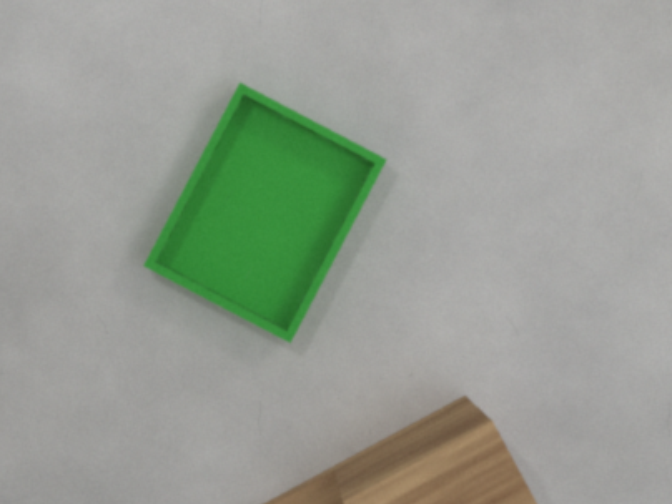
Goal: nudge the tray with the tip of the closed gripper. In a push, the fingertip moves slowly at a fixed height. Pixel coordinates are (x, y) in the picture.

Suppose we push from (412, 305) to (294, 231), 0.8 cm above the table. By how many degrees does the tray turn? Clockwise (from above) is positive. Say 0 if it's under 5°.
0

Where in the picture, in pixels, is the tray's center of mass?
(265, 212)
